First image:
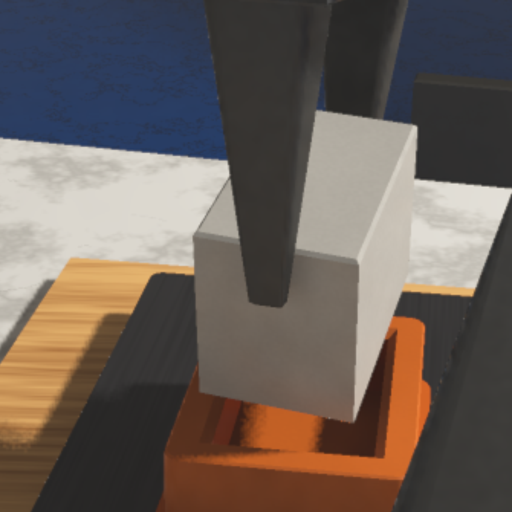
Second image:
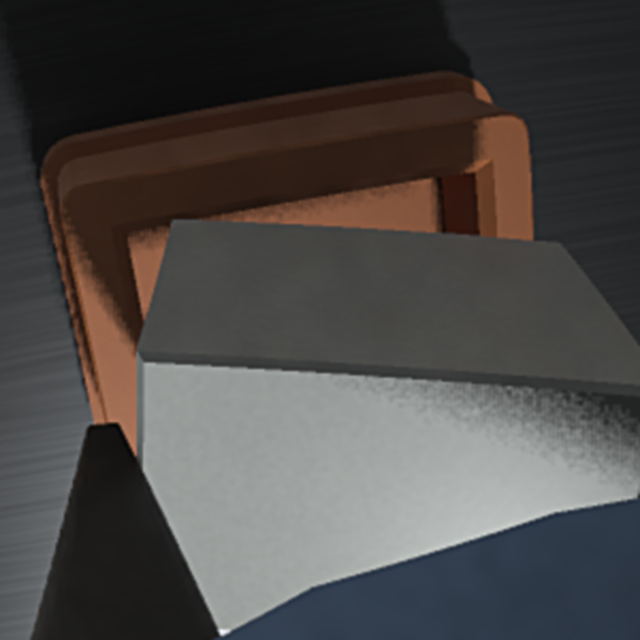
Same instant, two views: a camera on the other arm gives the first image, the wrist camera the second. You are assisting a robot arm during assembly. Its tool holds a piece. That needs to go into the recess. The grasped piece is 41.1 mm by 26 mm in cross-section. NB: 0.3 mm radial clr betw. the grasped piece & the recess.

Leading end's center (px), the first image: (310, 331)
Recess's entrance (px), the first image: (306, 380)
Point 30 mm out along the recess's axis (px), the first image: (312, 223)
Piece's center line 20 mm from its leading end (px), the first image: (311, 238)
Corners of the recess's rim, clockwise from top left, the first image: (249, 320), (388, 331), (374, 452), (210, 438)
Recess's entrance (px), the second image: (324, 314)
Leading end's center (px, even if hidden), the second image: (361, 343)
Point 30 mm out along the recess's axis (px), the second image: (409, 442)
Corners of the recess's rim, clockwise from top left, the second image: (127, 237), (481, 174), (488, 385), (165, 446)
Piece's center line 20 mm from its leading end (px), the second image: (378, 439)
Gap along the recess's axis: 8.7 mm
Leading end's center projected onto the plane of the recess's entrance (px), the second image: (339, 312)
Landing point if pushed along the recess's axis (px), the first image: (308, 375)
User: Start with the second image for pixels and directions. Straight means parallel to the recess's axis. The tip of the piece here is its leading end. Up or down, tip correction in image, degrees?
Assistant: Down 3.1°
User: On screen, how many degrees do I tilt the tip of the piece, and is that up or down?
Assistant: 3.1°, down
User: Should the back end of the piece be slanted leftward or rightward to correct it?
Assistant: It should be slanted rightward.
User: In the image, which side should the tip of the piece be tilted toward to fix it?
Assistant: Left
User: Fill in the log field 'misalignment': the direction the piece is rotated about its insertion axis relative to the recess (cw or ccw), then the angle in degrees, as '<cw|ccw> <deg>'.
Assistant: cw 9.3
